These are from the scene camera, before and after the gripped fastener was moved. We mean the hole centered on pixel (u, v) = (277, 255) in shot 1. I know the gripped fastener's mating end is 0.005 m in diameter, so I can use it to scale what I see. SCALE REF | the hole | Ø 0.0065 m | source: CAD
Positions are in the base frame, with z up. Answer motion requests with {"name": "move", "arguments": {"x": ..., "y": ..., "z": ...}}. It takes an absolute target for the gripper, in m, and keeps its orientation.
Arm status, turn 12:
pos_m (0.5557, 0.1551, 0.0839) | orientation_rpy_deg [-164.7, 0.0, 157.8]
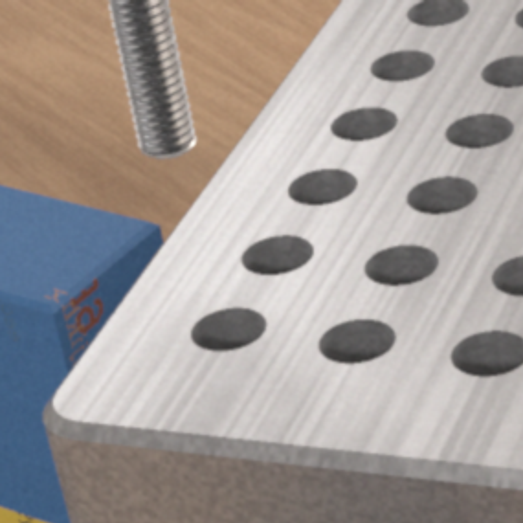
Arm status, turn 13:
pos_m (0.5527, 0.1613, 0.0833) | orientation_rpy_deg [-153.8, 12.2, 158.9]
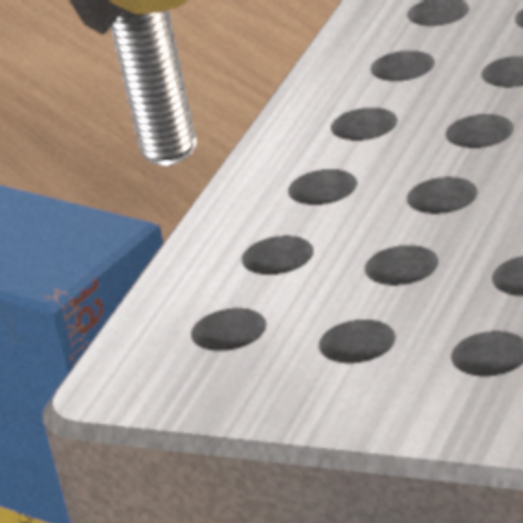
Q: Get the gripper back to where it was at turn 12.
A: {"name": "move", "arguments": {"x": 0.5557, "y": 0.1551, "z": 0.0839}}
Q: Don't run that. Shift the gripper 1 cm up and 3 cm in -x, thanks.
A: {"name": "move", "arguments": {"x": 0.5227, "y": 0.1613, "z": 0.0933}}
